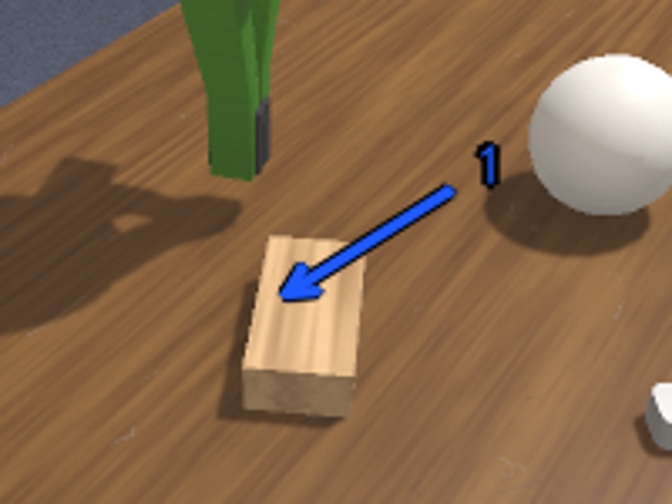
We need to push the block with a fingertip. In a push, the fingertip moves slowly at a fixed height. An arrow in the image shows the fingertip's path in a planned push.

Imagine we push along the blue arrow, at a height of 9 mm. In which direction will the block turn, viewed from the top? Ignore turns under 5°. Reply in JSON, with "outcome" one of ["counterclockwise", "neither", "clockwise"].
{"outcome": "counterclockwise"}
